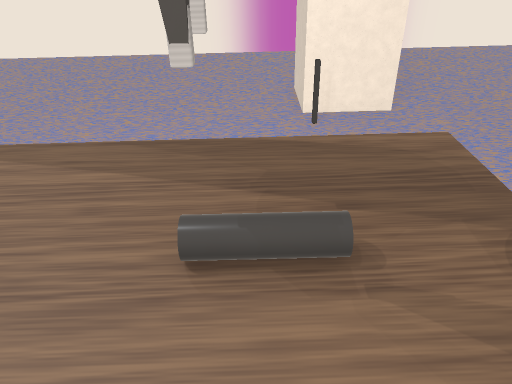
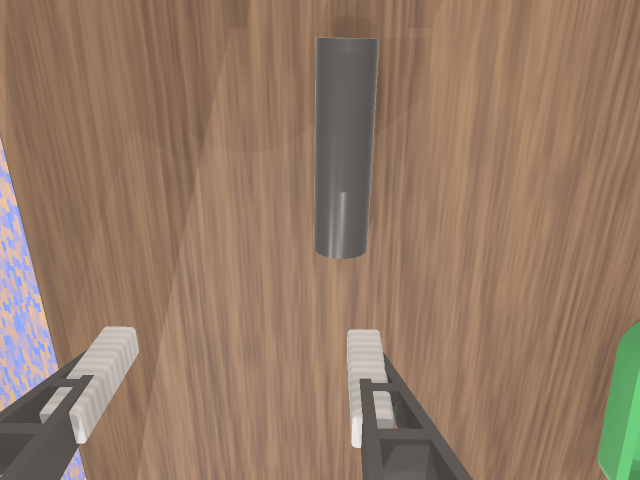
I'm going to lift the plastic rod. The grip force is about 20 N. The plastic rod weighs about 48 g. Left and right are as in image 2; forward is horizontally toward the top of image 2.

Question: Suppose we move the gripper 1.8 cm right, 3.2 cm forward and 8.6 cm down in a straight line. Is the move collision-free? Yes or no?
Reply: Yes
